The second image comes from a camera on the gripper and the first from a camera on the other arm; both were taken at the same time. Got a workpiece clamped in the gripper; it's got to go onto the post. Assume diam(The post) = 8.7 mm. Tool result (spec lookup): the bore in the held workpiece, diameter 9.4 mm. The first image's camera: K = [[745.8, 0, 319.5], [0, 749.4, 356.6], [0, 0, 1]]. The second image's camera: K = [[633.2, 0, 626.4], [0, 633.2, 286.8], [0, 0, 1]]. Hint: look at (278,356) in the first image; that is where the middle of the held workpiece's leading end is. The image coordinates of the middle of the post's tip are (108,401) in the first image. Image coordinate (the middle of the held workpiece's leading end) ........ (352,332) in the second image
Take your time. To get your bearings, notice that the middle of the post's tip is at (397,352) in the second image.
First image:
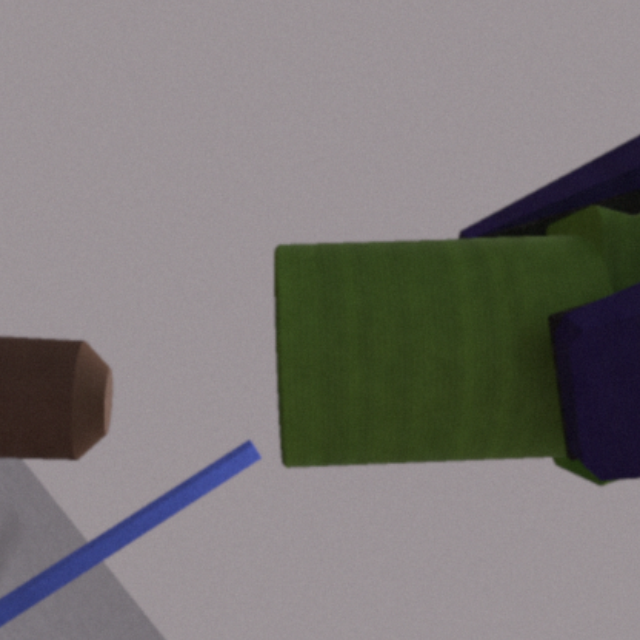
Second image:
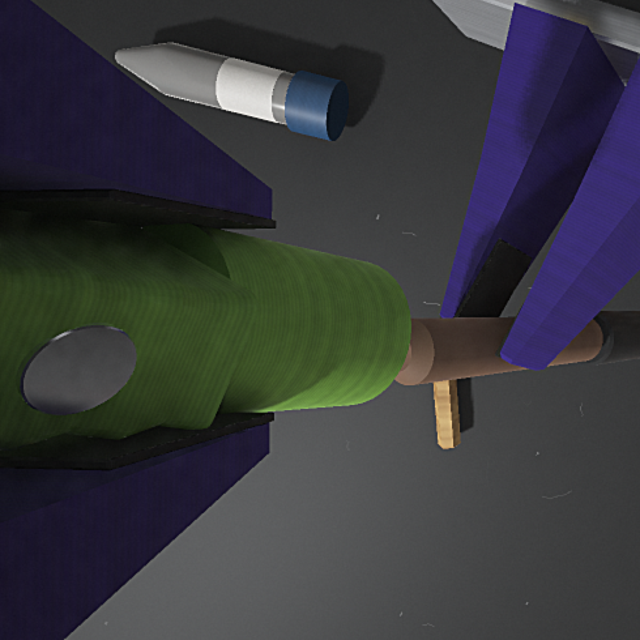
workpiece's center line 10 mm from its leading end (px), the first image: (422,351)
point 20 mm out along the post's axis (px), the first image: (375,412)
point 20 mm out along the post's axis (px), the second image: (241,364)
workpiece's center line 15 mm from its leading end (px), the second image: (223,323)
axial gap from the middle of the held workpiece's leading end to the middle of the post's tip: 11.7 mm
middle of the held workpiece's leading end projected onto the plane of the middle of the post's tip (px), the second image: (431,329)
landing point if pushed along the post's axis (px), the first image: (102,346)
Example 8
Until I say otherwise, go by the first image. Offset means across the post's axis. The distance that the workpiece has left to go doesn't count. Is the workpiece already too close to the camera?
Yes
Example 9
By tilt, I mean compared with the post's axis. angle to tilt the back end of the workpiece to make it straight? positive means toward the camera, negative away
-7.6°
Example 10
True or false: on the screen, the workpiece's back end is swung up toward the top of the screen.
True
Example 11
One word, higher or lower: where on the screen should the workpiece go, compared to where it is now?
lower
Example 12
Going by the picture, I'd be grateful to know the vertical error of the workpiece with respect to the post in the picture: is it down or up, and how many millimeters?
Up, 3.8 mm
